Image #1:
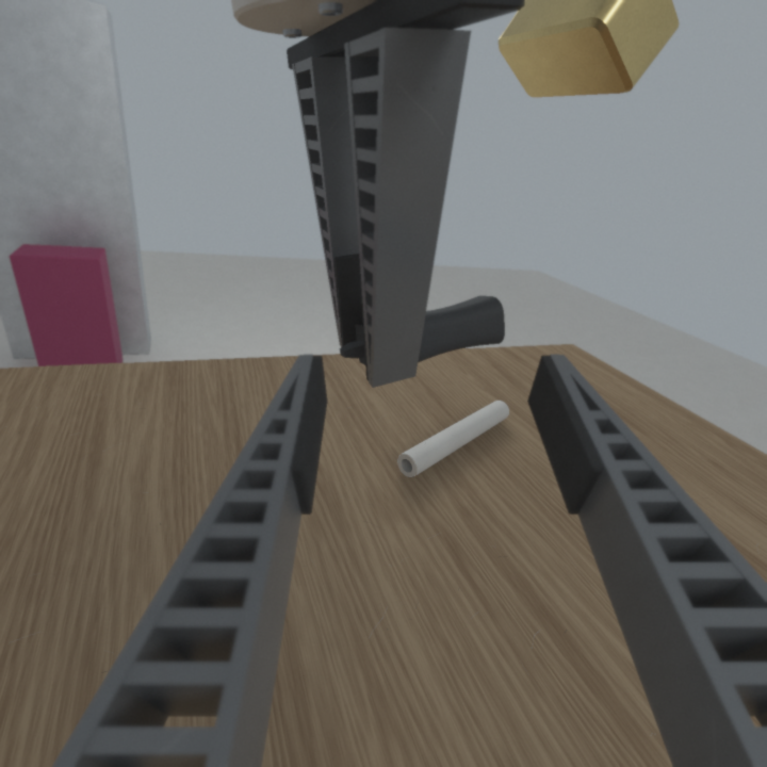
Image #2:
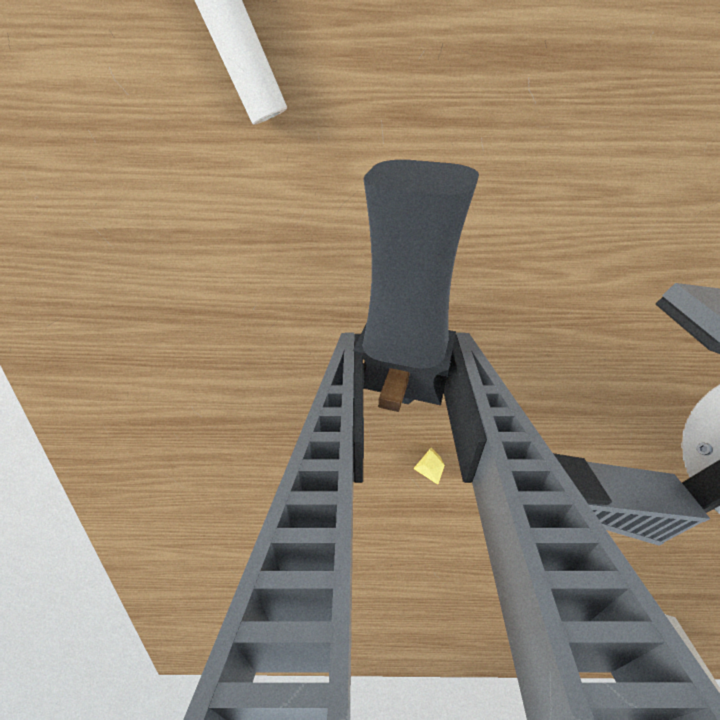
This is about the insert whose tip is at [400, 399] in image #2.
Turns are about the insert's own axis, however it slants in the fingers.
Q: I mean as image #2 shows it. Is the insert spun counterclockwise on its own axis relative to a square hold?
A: no

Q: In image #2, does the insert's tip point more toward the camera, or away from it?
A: away

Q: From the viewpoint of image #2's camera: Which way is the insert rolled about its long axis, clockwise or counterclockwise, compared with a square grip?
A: clockwise
